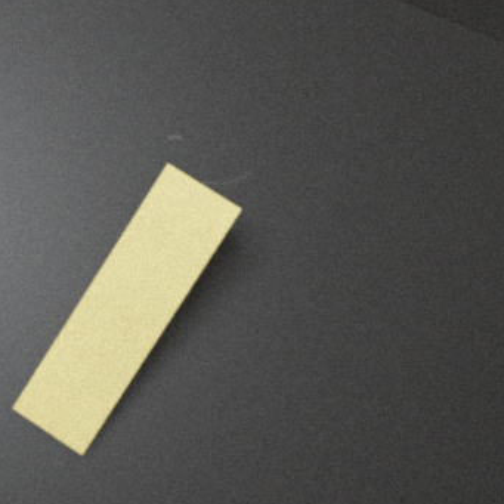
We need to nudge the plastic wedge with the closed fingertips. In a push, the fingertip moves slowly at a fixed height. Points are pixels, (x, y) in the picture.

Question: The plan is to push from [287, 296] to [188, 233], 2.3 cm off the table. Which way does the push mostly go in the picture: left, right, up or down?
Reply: left

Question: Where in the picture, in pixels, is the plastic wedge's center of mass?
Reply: [144, 279]

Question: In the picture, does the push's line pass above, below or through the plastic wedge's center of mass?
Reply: Above it

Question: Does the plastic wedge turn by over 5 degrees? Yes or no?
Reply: Yes
